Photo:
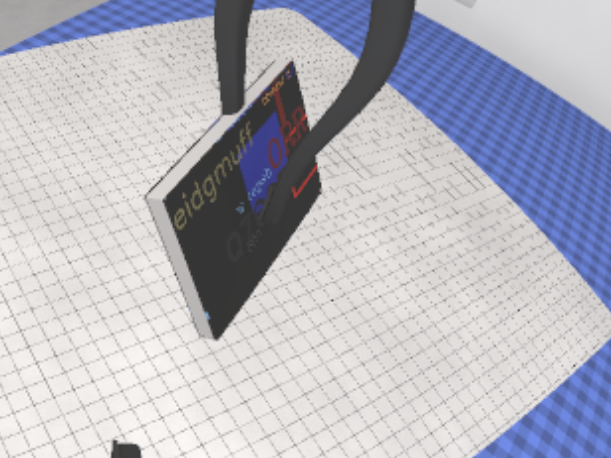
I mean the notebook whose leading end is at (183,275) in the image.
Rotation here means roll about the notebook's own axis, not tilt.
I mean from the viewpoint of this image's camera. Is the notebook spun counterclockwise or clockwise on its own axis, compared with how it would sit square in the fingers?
Counterclockwise
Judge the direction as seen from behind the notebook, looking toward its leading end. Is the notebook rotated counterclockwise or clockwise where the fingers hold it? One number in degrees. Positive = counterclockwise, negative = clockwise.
-26.4
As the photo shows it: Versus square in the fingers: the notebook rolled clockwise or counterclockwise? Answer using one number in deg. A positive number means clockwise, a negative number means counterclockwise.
-26.4
